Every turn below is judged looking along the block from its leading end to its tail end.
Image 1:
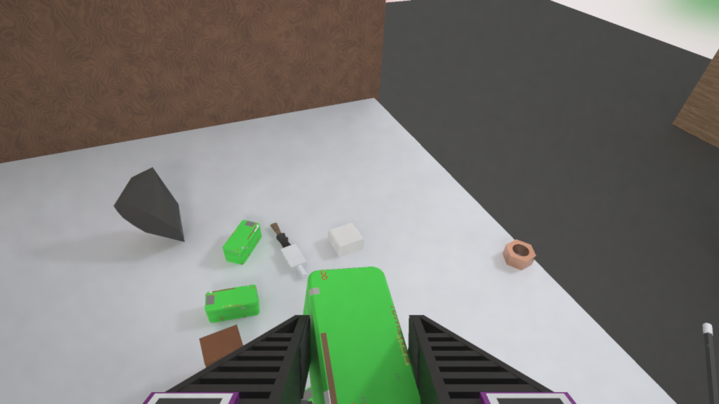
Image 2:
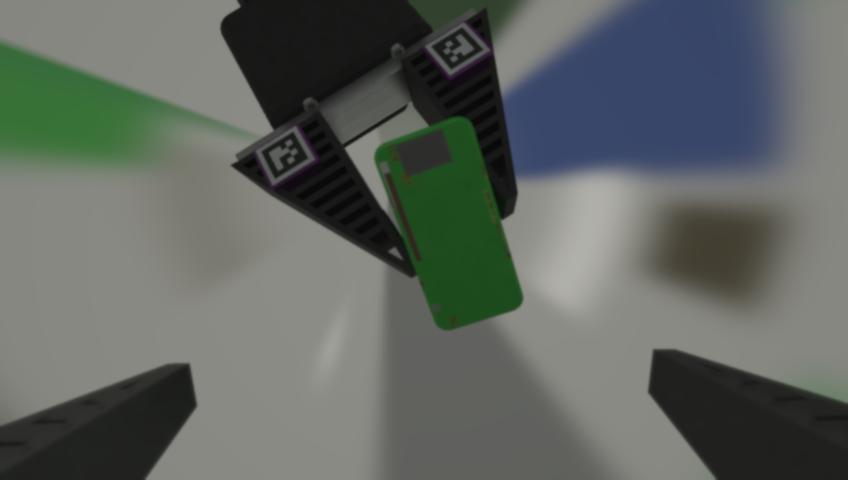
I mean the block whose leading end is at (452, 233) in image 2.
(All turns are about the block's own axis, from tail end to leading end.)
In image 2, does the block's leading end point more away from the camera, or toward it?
toward

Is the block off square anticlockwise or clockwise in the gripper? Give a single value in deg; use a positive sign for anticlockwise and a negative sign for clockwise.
-12
